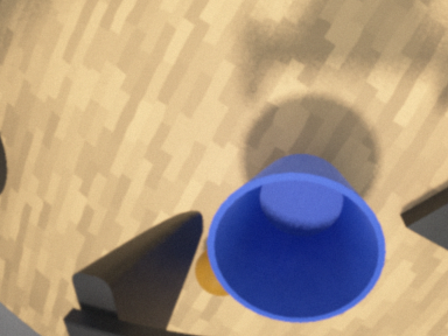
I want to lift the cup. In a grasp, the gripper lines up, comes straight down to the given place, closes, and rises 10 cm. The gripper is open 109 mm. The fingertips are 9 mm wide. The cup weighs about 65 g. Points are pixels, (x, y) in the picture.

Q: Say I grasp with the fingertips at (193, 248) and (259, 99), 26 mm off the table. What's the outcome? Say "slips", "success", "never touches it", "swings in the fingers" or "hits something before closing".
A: slips
